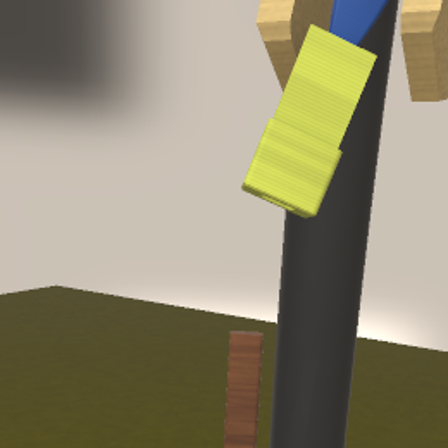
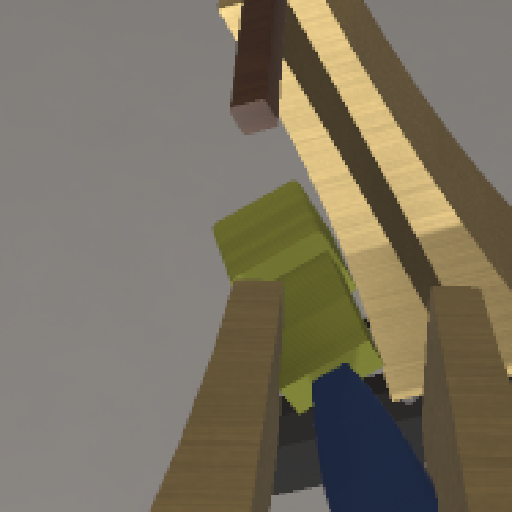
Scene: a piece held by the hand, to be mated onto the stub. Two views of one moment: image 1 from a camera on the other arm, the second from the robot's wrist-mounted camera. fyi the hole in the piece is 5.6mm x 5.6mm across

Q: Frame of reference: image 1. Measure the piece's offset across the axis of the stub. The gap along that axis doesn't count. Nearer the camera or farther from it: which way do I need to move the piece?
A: Farther from it.
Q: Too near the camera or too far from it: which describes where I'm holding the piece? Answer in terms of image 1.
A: Too near the camera.
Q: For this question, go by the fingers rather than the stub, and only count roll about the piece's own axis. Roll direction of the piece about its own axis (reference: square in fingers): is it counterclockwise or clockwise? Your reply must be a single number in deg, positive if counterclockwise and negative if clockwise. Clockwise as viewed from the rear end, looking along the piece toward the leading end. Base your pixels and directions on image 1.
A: 25
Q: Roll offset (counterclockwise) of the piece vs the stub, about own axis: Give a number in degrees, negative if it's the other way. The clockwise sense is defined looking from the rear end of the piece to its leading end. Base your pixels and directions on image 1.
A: 2
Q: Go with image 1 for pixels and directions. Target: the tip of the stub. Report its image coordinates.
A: x=246, y=332
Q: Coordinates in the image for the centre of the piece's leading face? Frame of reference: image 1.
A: x=276, y=202
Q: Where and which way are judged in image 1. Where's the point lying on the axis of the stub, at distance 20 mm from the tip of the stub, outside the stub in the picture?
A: x=254, y=200
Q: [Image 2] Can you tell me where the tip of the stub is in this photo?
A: x=254, y=117
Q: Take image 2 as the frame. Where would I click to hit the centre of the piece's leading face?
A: x=272, y=230
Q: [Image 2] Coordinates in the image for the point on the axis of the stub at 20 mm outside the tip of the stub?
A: x=243, y=232
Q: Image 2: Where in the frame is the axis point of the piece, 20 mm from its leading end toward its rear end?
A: x=322, y=351
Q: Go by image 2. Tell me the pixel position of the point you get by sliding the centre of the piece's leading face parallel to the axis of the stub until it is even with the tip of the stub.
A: x=280, y=116
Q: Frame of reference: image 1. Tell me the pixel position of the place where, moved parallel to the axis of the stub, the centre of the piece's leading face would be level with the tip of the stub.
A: x=267, y=334
